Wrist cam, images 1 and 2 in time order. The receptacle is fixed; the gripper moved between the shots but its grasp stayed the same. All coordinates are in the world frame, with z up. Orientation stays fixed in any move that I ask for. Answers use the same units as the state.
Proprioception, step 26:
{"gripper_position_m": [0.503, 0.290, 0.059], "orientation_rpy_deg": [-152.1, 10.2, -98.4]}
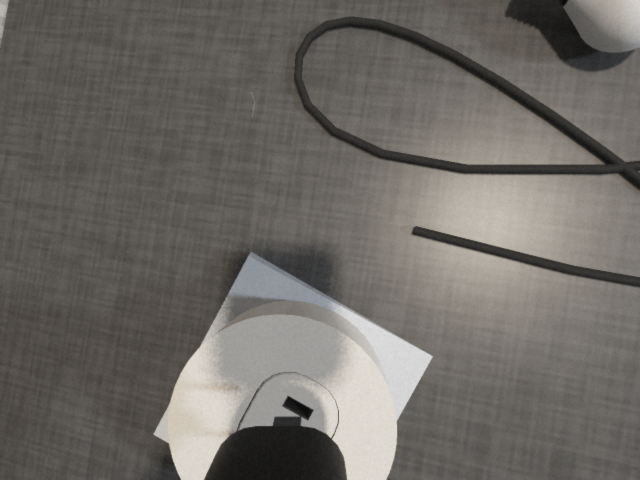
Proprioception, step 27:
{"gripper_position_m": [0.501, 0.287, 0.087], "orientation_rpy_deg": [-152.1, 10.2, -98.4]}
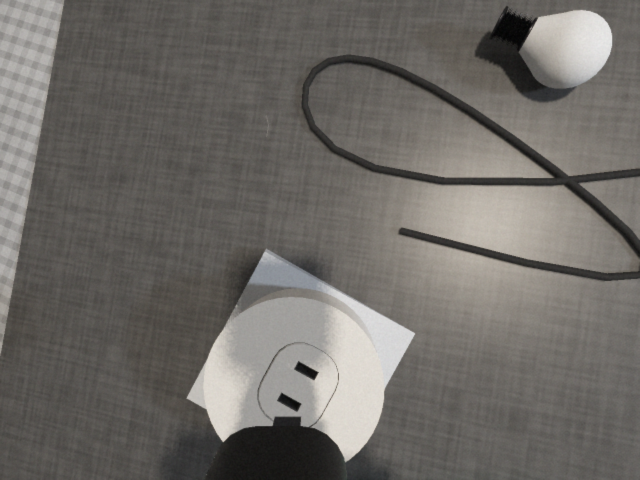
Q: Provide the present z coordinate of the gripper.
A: 0.087
